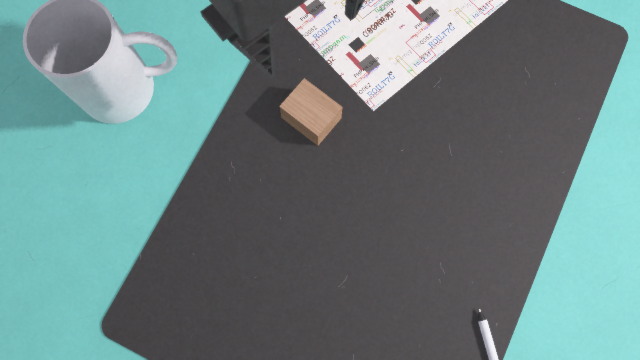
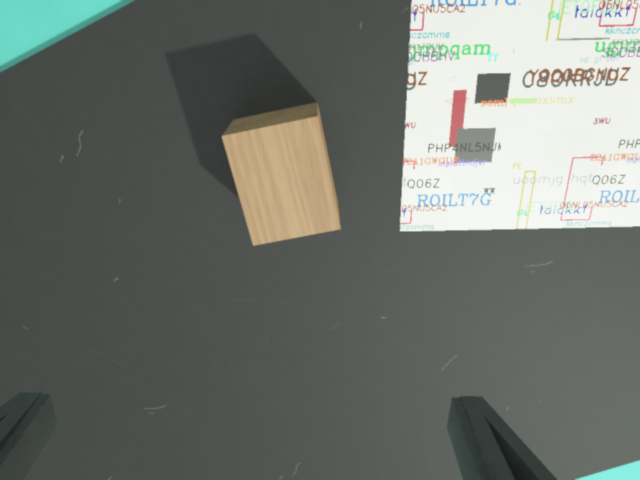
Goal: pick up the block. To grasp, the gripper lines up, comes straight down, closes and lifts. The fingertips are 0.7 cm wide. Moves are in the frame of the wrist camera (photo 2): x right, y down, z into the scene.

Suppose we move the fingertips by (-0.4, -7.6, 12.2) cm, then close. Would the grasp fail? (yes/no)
no

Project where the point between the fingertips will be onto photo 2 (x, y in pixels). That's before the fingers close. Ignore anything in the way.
(281, 127)

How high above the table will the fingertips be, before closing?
0.8 cm
